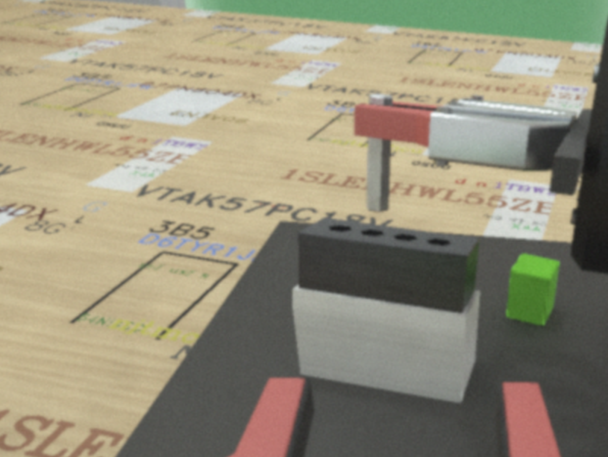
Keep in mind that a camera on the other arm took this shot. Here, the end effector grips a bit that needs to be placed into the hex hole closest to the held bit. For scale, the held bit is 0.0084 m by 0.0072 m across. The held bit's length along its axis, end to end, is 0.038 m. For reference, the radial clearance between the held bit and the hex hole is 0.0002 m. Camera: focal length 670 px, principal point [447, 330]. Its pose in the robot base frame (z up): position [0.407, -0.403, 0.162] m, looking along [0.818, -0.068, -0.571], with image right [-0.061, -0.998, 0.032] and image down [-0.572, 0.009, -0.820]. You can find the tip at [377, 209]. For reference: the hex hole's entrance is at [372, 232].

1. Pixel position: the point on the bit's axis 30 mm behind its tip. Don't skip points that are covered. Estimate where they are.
[380, 120]
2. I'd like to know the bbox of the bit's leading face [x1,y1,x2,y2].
[367, 207, 386, 212]
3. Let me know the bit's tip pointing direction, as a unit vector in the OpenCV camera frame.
[-0.07, 0.91, 0.41]
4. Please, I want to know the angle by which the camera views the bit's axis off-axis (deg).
75 degrees
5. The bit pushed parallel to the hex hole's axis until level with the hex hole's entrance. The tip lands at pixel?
[376, 231]
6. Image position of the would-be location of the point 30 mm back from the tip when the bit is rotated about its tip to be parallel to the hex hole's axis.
[380, 120]
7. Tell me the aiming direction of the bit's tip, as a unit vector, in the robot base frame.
[-0.18, 0.05, -0.98]
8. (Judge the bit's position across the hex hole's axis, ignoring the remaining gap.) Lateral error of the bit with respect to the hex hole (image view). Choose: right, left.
Right
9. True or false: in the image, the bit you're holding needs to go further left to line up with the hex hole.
True
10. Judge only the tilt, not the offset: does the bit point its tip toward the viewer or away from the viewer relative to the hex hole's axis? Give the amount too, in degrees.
0 degrees
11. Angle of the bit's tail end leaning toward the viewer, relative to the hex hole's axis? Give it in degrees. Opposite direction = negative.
0
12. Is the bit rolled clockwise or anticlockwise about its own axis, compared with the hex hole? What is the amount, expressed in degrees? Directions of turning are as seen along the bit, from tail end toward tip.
Hard to tell from this view: somewhere between 22 degrees clockwise and 8 degrees anticlockwise. A closer look or another angle would help.
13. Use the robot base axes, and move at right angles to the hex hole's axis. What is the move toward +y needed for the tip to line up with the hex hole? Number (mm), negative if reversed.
1.3
